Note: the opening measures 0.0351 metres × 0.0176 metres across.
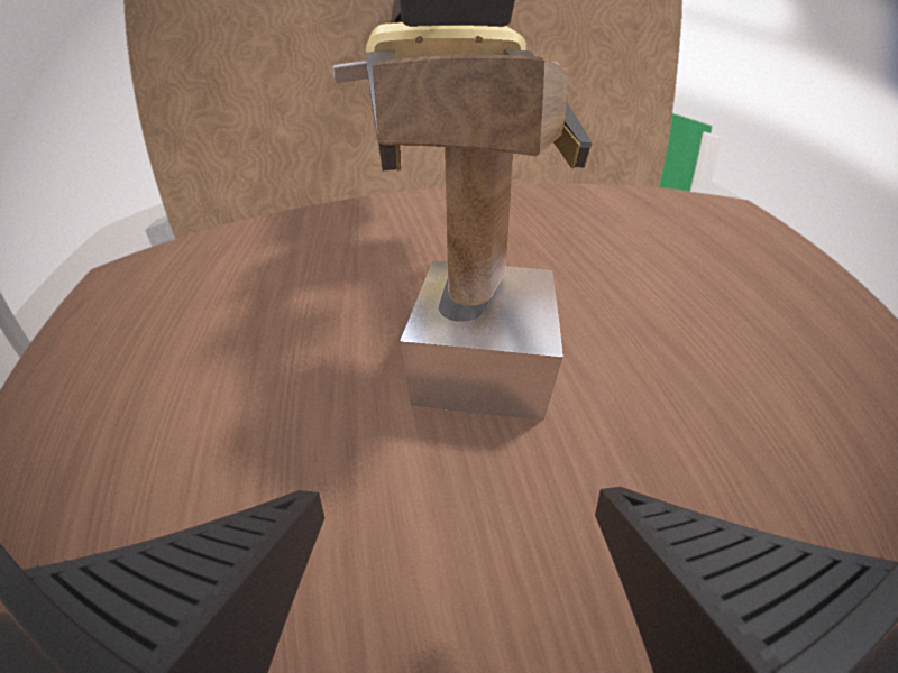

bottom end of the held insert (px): x=477, y=283
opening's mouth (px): x=464, y=294
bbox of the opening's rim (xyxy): [438, 272, 487, 321]
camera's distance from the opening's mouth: 14.3 cm
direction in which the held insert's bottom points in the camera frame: [0.02, 0.75, 0.66]
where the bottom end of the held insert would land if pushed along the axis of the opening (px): x=477, y=286

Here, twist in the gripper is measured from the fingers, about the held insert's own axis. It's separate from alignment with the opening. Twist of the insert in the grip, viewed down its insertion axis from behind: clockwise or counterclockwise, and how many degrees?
Clockwise 31°

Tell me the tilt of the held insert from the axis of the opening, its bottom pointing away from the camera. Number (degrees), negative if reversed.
0

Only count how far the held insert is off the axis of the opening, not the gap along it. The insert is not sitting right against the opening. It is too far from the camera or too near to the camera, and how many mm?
Too far from the camera, by 6 mm.

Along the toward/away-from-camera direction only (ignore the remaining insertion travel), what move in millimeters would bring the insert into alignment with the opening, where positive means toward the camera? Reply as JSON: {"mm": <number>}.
{"mm": 6}

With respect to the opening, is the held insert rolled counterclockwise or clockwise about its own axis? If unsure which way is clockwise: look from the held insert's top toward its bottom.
clockwise

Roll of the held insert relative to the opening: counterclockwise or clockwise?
clockwise
